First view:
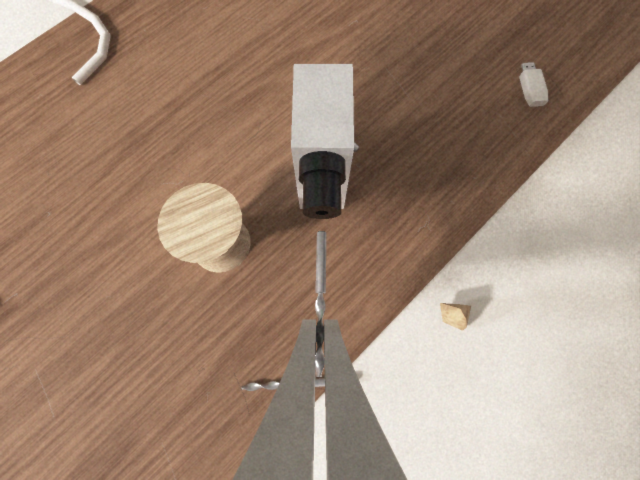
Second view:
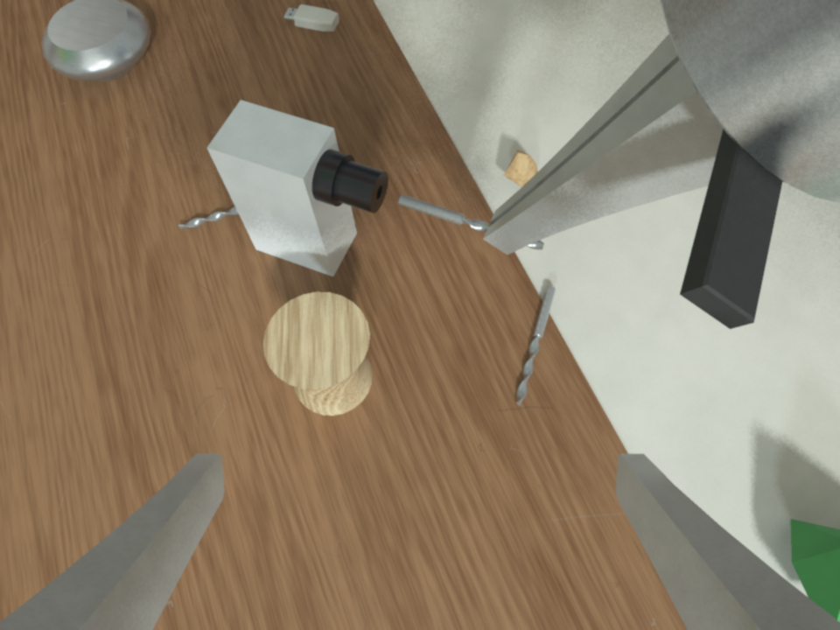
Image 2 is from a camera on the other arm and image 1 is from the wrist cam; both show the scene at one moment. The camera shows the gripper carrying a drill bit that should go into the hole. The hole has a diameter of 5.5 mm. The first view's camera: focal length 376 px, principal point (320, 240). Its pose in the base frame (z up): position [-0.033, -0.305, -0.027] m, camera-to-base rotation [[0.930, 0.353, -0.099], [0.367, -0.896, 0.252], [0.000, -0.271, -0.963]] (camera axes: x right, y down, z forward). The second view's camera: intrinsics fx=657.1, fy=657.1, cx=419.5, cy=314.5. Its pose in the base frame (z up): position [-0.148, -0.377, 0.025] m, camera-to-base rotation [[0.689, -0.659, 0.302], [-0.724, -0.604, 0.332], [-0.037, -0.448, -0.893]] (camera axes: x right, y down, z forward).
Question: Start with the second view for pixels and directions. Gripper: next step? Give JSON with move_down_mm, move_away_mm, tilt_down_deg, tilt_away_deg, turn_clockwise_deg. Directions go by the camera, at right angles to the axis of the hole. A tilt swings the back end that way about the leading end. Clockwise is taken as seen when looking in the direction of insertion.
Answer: {"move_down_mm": -0.1, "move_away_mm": -0.1, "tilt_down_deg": 0, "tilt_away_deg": 0, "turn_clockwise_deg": 0}
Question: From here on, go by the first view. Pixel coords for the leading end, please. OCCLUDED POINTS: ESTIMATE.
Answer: (321, 232)
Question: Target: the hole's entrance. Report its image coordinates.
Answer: (321, 212)
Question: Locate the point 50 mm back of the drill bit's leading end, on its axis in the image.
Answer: (319, 357)
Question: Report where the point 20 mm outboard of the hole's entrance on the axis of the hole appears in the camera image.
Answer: (321, 259)
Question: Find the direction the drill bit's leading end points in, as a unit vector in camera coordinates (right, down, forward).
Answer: [0.02, -0.96, 0.27]
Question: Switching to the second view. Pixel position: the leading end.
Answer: (399, 199)
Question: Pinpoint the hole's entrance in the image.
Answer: (379, 192)
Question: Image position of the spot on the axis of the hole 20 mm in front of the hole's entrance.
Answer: (428, 208)
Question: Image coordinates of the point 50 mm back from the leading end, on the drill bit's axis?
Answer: (525, 240)
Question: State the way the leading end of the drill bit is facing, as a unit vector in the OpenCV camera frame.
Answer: [-0.92, -0.34, 0.21]
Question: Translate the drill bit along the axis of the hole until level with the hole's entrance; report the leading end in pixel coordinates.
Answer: (379, 192)
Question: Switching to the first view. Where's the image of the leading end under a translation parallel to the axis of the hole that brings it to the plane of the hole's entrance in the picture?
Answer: (321, 212)
